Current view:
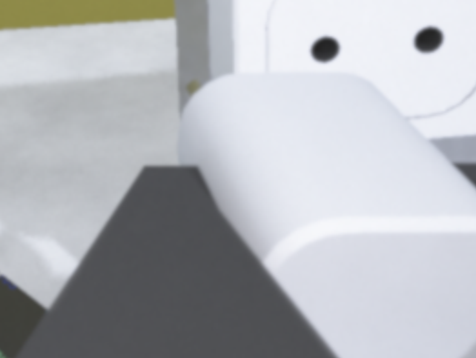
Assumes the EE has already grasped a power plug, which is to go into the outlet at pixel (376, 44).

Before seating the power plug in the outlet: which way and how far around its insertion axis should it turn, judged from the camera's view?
counterclockwise 6°
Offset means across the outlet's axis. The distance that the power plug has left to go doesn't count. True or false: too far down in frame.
True
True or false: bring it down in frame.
False
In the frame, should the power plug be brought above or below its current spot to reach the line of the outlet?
Above
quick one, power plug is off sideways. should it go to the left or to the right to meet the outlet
to the right
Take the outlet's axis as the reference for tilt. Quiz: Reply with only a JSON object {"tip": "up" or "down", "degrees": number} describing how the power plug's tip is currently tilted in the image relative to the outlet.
{"tip": "up", "degrees": 3}
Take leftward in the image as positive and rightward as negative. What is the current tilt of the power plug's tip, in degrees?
2°
